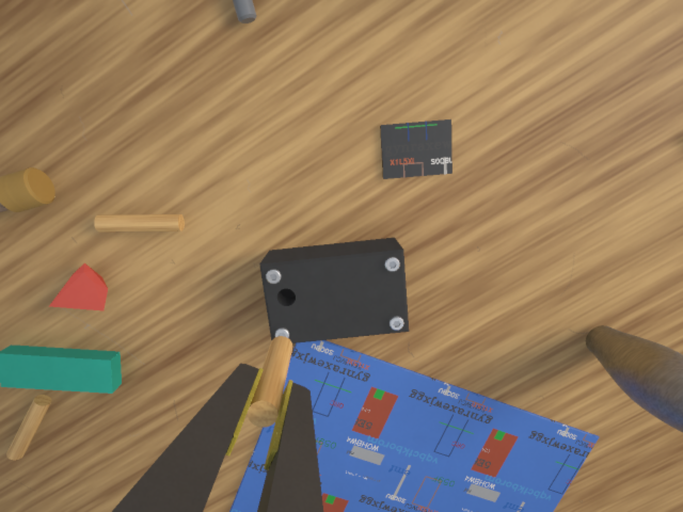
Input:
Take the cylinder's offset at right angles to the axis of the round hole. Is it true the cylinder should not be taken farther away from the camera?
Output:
Yes
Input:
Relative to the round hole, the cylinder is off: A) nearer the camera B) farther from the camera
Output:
B
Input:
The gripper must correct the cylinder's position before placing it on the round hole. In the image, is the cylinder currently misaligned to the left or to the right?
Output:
To the right
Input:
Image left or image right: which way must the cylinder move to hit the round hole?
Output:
Image left
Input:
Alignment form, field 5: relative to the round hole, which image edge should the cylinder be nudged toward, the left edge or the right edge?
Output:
Left edge
